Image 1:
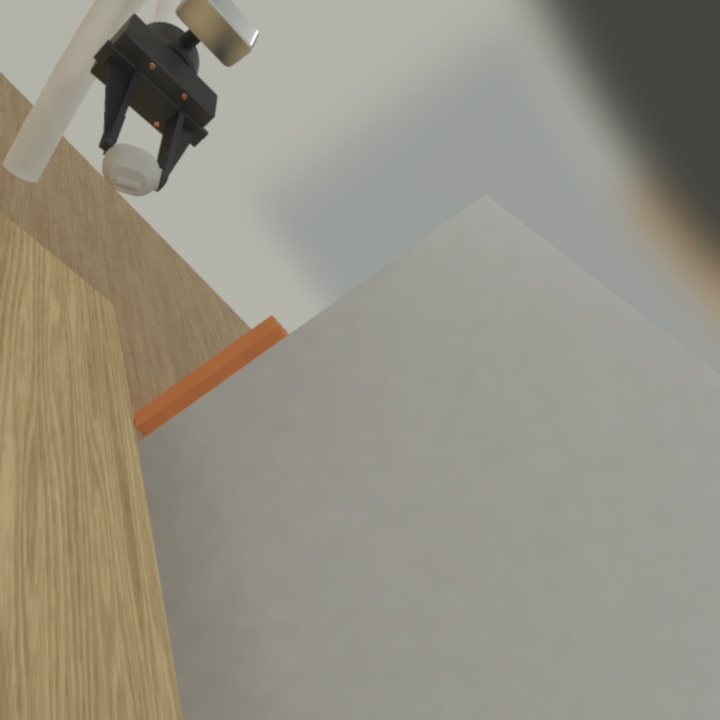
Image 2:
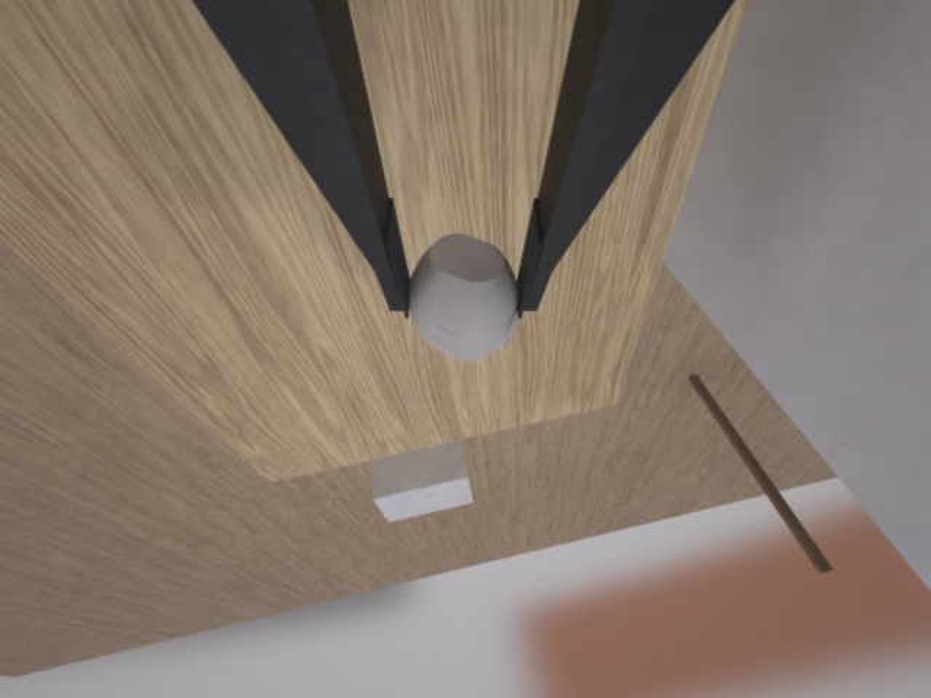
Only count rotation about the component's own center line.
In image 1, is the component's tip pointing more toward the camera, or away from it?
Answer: Toward

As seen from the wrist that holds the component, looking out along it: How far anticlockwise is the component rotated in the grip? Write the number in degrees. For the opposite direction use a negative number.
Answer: -25

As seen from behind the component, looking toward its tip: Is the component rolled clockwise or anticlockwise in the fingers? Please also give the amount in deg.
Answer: 25 degrees clockwise
